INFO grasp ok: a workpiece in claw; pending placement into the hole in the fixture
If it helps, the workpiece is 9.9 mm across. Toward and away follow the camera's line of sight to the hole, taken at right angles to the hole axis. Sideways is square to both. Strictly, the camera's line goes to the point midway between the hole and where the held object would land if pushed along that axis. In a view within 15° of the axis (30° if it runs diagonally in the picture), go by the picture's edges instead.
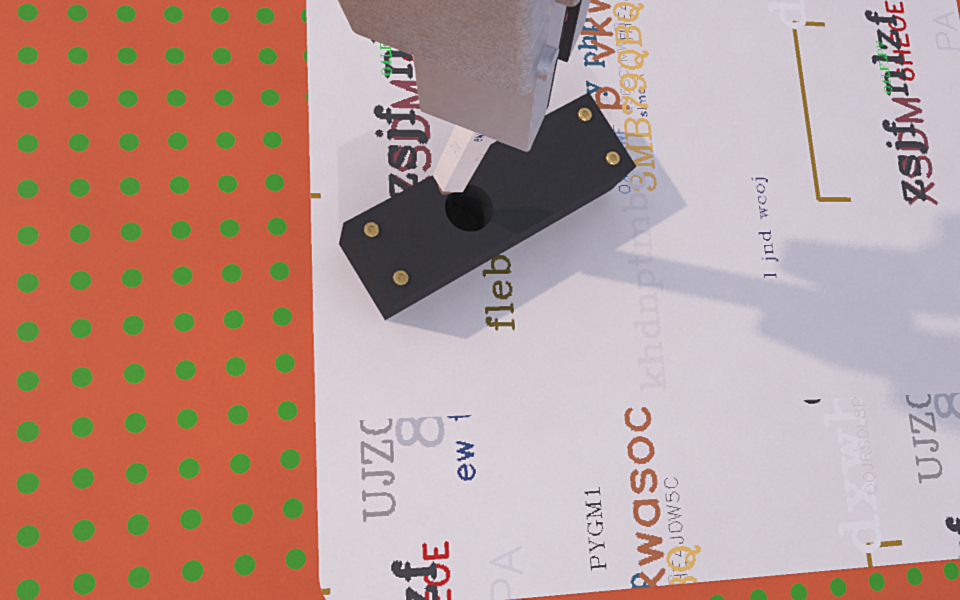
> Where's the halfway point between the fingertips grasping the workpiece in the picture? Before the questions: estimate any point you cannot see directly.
[504, 64]
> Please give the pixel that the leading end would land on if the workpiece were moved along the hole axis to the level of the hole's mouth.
[437, 203]
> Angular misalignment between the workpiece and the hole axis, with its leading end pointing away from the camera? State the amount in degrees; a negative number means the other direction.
-1.0
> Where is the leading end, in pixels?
[442, 193]
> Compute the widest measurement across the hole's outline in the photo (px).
49
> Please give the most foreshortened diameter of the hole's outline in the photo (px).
46
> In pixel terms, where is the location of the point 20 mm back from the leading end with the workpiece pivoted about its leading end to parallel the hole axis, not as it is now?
[456, 167]
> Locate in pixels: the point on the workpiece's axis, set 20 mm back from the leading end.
[456, 166]
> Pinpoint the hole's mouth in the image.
[469, 207]
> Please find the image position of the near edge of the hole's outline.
[457, 228]
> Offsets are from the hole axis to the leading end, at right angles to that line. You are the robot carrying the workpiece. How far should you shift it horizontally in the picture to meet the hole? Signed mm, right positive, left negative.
+8 mm
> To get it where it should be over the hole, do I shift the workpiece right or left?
right
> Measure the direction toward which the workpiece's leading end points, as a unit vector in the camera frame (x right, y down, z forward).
[-0.21, 0.23, 0.95]
